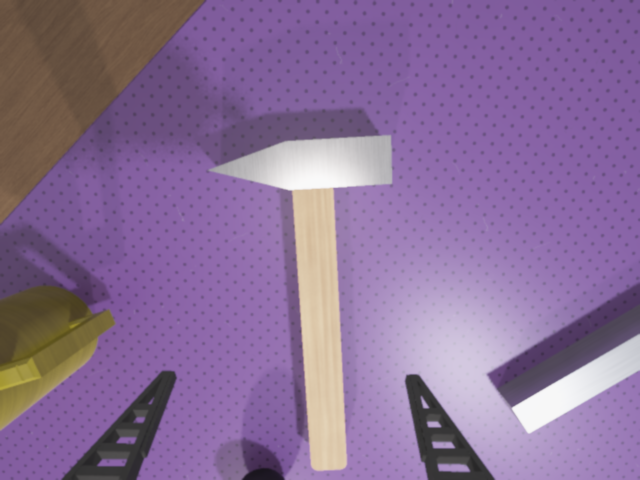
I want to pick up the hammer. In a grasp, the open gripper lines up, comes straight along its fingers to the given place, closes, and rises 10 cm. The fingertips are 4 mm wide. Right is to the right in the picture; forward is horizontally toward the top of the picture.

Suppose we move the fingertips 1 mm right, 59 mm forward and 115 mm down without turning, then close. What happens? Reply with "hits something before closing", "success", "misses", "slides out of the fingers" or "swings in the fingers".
misses

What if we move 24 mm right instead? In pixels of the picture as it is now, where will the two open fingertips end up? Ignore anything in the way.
[243, 374] and [472, 377]

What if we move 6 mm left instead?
[158, 373] and [386, 376]
